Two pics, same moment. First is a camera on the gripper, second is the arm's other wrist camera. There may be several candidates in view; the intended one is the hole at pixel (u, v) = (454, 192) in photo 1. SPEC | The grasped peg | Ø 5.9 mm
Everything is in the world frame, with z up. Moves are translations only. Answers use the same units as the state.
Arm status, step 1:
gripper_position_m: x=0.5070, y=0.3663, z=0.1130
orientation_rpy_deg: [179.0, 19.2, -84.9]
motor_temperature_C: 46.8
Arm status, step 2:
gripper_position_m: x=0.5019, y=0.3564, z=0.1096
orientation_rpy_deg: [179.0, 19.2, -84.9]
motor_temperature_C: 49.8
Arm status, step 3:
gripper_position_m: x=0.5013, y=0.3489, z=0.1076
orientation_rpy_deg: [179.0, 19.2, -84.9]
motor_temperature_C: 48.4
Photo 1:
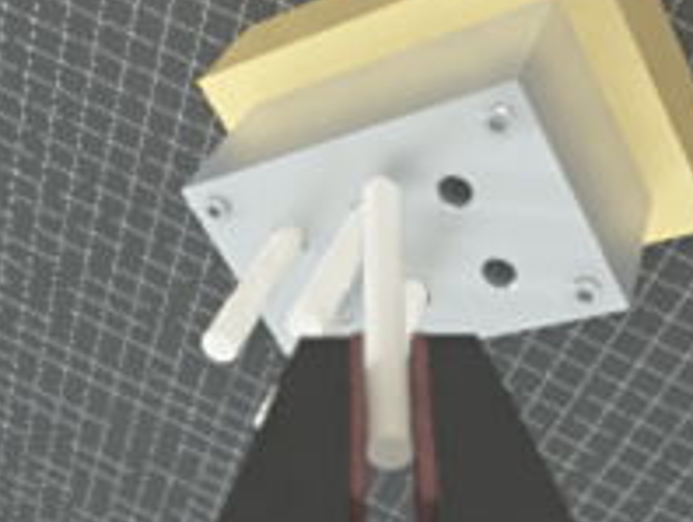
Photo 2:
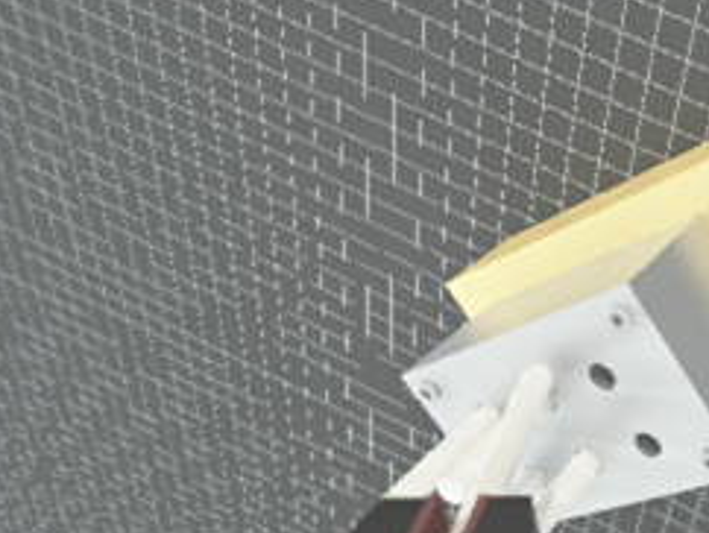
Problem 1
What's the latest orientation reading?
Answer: [179.0, 19.2, -84.9]
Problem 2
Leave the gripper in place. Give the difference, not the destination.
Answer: x=0.0000, y=0.0000, z=0.0000
